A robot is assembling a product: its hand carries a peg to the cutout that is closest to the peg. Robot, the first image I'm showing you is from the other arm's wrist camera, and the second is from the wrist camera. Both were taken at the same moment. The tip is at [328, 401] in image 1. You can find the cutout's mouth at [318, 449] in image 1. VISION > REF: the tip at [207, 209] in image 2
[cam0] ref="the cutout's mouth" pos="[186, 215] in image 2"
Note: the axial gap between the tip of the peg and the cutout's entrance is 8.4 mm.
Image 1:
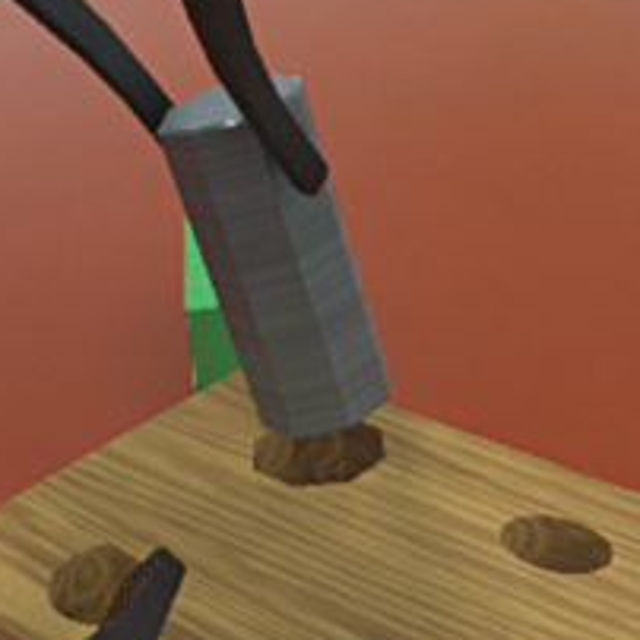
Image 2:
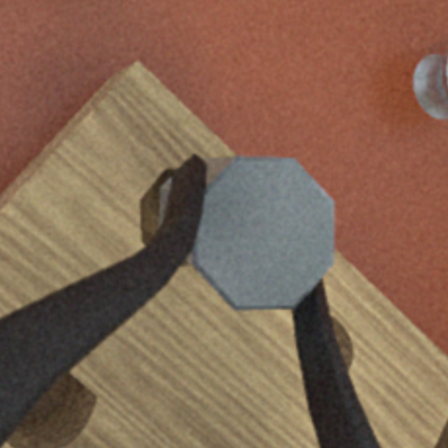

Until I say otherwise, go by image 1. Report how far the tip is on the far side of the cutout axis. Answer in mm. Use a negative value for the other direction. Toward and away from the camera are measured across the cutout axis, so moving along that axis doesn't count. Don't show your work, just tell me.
2
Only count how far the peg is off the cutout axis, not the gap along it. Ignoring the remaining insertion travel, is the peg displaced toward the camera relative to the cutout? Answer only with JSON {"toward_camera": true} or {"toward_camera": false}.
{"toward_camera": false}
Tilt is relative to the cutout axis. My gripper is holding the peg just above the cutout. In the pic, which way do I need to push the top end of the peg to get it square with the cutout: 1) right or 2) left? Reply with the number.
1
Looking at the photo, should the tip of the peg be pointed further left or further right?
It should be pointed further left.
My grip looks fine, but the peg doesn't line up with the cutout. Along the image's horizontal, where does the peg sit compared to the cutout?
To the right of it.
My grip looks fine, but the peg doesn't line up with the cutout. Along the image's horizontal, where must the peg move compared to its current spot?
To the left of it.
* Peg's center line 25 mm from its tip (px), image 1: [285, 273]
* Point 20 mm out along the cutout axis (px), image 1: [309, 346]
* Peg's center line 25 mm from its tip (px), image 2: [228, 217]
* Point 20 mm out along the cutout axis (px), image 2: [217, 220]
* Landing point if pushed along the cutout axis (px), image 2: [195, 207]
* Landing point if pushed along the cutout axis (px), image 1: [331, 443]
